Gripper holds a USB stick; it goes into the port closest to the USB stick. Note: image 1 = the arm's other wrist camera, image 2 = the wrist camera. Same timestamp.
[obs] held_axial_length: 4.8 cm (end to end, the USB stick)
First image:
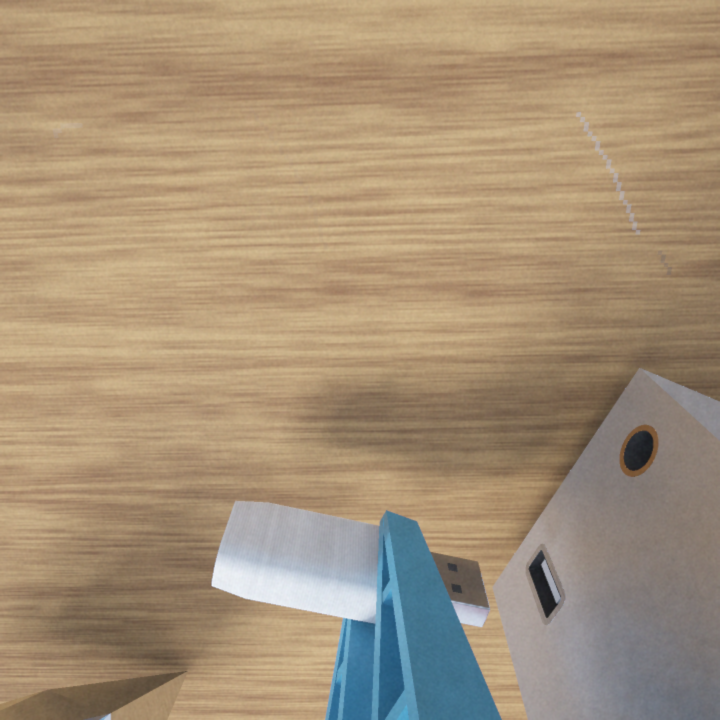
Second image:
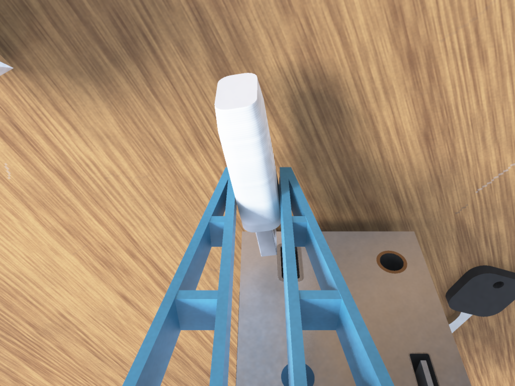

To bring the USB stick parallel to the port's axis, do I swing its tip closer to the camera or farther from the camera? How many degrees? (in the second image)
closer, 1°

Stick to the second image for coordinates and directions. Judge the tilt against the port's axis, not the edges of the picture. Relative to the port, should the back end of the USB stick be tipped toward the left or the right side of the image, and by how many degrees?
Toward the right side, 9 degrees

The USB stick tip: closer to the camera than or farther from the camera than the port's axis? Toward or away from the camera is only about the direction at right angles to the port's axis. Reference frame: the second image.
closer

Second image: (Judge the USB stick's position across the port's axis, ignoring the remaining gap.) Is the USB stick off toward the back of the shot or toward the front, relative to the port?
Toward the front

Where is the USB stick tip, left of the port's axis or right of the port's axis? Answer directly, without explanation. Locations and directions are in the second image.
left

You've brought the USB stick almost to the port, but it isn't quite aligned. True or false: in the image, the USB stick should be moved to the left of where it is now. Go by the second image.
False
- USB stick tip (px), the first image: (480, 593)
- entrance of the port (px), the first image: (544, 582)
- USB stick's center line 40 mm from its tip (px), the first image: (266, 549)
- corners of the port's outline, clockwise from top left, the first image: (541, 548), (562, 599), (546, 619), (528, 568)
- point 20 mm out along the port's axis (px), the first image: (445, 547)
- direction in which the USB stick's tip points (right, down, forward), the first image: [0.97, 0.22, 0.07]
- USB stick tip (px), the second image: (268, 240)
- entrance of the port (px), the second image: (289, 261)
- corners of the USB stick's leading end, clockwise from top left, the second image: (260, 226), (276, 224), (277, 255), (261, 257)
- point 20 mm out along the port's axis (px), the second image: (293, 212)
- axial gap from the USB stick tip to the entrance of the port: 9.7 mm
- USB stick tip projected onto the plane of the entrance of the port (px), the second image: (268, 263)
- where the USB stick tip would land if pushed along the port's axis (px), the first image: (527, 609)
